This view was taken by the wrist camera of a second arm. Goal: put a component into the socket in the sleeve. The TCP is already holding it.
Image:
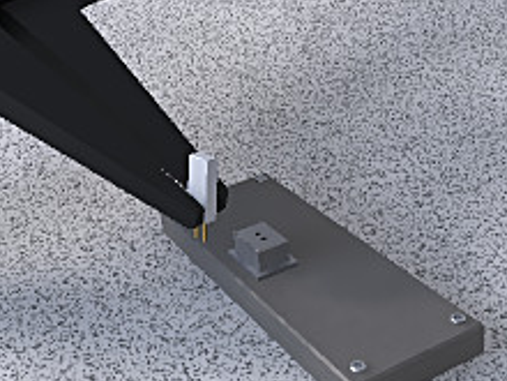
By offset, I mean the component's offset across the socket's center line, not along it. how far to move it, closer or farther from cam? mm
farther, 15 mm

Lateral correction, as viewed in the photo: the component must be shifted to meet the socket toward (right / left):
Right

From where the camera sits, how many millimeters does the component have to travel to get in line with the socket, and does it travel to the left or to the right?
19 mm, to the right

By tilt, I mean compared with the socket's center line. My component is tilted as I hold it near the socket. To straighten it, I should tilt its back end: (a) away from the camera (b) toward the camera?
b

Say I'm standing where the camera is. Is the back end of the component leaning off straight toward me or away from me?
Away

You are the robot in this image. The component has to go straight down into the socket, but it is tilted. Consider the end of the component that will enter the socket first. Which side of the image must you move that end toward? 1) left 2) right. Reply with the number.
2
